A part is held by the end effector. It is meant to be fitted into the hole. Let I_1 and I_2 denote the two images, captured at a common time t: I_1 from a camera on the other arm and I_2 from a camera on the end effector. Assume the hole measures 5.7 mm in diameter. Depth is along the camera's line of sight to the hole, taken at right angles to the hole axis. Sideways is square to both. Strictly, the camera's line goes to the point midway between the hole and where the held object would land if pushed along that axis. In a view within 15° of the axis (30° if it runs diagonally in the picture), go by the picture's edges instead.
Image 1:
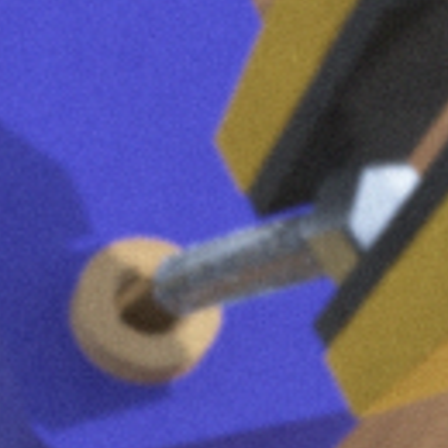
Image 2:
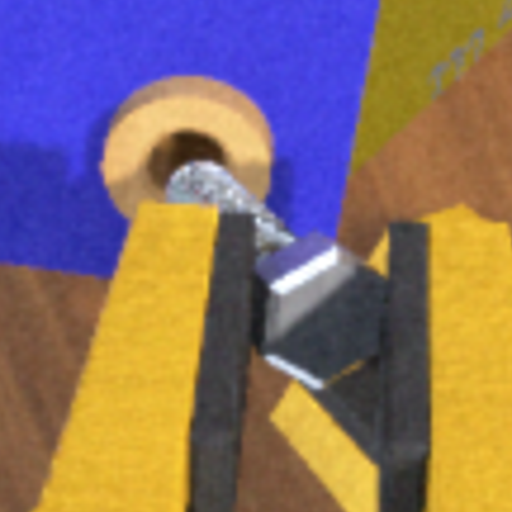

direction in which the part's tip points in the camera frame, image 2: [-0.43, -0.25, 0.87]
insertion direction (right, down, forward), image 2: [-0.02, -0.46, 0.89]
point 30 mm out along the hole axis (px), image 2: (144, 428)
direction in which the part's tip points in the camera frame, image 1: [-0.45, 0.06, 0.89]
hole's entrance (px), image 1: (150, 301)
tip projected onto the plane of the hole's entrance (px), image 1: (163, 310)
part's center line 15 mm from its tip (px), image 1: (302, 248)
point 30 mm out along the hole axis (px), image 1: (272, 73)
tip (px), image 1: (177, 285)

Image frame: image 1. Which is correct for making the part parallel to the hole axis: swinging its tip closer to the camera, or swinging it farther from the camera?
closer
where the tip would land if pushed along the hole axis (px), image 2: (203, 163)

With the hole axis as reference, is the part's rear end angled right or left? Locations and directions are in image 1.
right
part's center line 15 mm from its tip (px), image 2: (275, 268)
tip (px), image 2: (198, 194)
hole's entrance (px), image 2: (186, 170)

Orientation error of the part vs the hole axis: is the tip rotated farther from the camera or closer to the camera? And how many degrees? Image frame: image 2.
15° farther

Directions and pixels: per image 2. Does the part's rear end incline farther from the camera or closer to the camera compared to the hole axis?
closer
